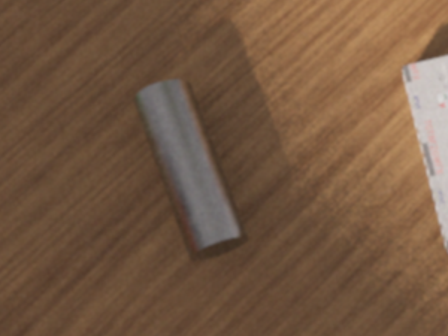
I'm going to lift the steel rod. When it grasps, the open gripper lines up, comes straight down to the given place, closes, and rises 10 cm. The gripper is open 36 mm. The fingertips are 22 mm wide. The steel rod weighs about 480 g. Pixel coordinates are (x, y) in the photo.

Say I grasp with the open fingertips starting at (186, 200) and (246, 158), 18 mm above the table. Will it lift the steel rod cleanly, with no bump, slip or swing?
No.
